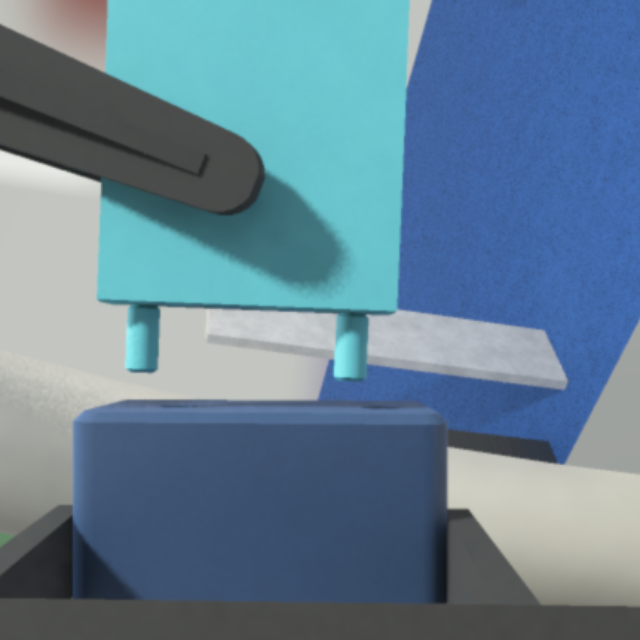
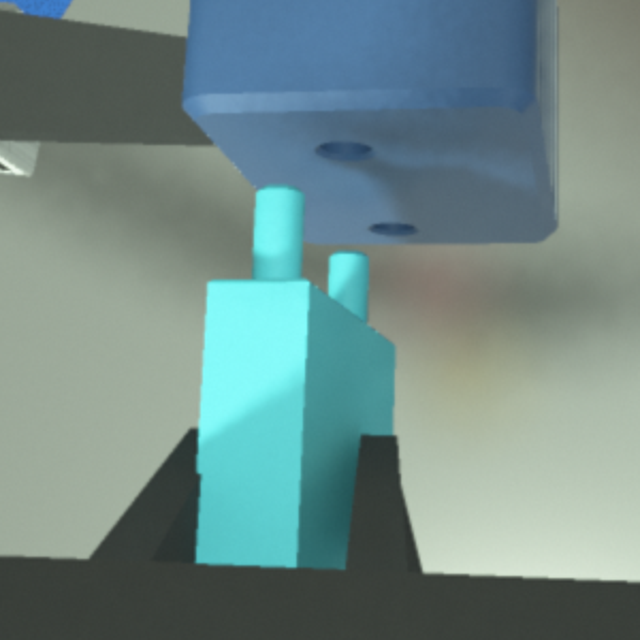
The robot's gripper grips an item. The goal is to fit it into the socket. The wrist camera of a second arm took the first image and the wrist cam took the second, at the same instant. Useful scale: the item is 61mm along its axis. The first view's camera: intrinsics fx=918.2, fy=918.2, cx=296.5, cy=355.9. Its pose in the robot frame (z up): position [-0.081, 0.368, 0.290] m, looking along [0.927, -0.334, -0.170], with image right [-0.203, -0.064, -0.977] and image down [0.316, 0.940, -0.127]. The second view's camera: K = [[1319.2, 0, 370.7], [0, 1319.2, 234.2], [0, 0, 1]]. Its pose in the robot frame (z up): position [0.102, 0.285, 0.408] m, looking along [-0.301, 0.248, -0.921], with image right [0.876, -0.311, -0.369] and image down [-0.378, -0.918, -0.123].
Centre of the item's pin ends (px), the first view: (245, 376)
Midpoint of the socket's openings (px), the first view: (280, 407)
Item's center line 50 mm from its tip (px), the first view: (258, 49)
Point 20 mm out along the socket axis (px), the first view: (280, 280)
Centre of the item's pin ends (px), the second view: (319, 224)
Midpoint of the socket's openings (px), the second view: (372, 194)
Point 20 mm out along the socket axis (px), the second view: (365, 364)
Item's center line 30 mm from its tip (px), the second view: (307, 495)
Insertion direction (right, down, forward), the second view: [0.04, -0.97, 0.25]
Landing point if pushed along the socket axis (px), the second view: (321, 182)
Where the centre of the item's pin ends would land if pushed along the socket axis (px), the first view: (245, 408)

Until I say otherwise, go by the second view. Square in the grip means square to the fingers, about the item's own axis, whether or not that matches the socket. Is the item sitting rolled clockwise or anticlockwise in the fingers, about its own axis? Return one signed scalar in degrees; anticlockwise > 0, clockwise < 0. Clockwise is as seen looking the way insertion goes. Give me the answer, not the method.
+11.3

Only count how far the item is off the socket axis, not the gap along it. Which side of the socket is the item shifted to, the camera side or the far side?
The camera side, 3.9 mm.

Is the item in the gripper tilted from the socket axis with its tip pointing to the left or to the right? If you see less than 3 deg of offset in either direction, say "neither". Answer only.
neither

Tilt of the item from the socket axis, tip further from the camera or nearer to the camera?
Nearer

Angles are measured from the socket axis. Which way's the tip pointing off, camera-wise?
Toward the camera.

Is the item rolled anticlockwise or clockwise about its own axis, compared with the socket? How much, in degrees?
Anticlockwise, 1.6 deg

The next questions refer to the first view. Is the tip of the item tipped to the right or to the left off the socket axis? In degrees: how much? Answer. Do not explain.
Left, 2.1 deg

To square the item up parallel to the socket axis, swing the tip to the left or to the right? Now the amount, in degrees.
Right, 2.1 deg
